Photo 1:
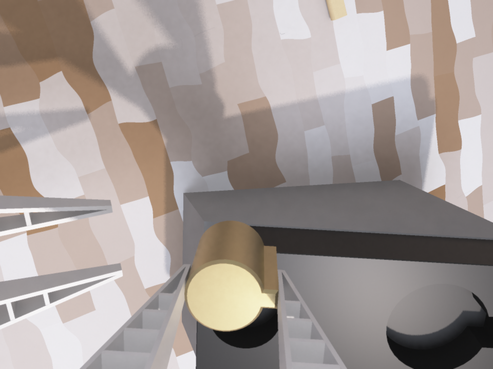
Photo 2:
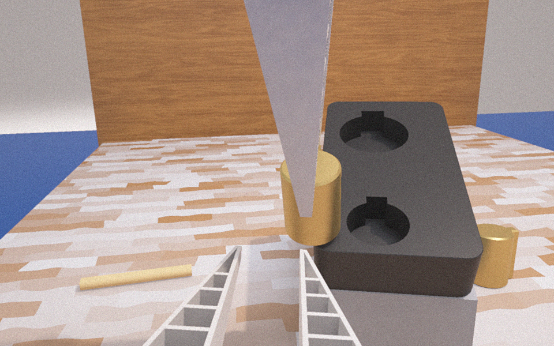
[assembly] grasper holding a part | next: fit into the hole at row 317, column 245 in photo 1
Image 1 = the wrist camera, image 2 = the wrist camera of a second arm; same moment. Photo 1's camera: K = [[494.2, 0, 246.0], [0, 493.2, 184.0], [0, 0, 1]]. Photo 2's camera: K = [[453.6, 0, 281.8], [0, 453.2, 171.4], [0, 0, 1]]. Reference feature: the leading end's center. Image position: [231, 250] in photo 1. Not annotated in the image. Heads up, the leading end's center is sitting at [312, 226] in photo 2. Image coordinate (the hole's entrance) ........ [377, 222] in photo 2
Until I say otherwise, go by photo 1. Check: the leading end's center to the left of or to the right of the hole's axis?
Left
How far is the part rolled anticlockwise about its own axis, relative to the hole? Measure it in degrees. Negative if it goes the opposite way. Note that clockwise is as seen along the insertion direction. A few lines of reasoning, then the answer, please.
Across its leading end, its midline runs from [195, 248] to [267, 253]
Matched to the hole, that would run from [195, 248] to [267, 253]
So it's rolled about 0°
=> 0
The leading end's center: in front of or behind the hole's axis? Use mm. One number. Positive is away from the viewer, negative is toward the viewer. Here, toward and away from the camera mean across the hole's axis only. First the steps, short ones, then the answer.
Photo 1: leading end at [231, 250], hole at [245, 317]
Photo 2: leading end at [312, 226], hole at [377, 222]
Let g be the gap along the axis, d the offset away from photo 1's camera, and s the offset to the right in photo 1
s ≈ -9.8 mm
In photo 1 it looks -29.9 mm out along the axis: 0.53 g + 0.85 d + 0.03 s = -29.9
In photo 2 it looks -6.1 mm out along the axis: 0.72 g + 0.03 d + 0.69 s = -6.1
Solving: g = 2.4 mm, d = -36.3 mm
=> -36.3
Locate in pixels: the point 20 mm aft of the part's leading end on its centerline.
[228, 270]
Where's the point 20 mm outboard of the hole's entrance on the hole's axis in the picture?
[243, 341]
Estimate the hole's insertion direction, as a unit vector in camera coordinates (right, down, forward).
[0.03, -0.29, 0.96]
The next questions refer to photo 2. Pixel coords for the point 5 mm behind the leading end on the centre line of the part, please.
[312, 220]
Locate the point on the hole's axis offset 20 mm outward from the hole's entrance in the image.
[380, 196]
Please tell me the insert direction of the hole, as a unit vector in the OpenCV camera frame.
[0.07, 0.79, 0.61]
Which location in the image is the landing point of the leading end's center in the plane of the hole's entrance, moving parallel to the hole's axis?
[312, 229]
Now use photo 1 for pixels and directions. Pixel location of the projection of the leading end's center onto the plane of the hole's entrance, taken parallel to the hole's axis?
[231, 248]
